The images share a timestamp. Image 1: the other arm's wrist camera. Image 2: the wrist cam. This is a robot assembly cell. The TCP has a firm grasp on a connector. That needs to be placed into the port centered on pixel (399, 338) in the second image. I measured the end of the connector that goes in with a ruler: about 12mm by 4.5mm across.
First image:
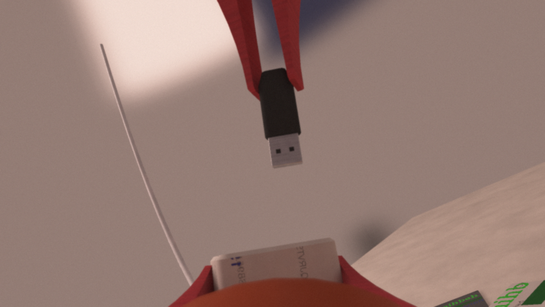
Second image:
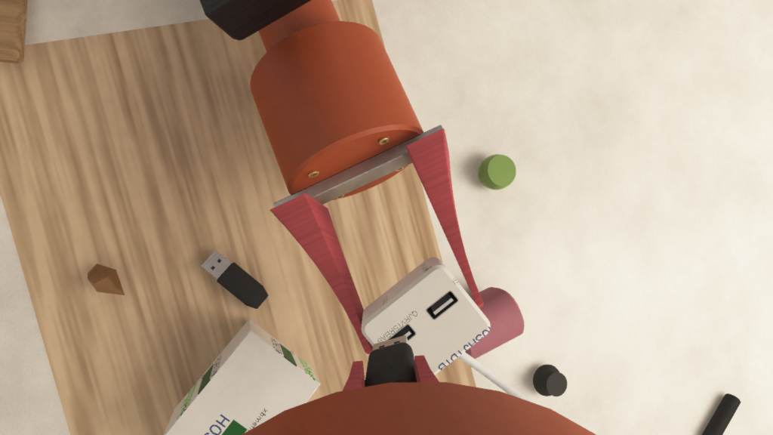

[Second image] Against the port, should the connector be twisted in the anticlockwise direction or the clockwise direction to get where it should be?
anticlockwise
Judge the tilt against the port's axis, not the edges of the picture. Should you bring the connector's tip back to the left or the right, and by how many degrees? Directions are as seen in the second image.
The left, 2°
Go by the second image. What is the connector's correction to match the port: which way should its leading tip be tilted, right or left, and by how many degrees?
Left, 2 degrees
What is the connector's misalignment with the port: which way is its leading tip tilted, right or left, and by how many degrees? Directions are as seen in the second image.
Right, 2 degrees
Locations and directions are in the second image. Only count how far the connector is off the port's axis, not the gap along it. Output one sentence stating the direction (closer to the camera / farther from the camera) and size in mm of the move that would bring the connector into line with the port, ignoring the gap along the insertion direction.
Move it 7.7 mm farther from the camera.
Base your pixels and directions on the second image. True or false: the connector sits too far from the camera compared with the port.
False
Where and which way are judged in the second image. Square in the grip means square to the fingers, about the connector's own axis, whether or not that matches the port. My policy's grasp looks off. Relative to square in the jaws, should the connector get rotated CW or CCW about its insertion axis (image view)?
CW
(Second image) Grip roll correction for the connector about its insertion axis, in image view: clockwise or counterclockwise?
clockwise
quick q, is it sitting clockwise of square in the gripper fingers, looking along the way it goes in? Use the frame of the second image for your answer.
no
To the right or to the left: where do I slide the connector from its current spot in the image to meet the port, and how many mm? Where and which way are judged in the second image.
To the right, 3.5 mm
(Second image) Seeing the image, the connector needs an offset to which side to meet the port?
The right
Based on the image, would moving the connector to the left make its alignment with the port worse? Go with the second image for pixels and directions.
Yes
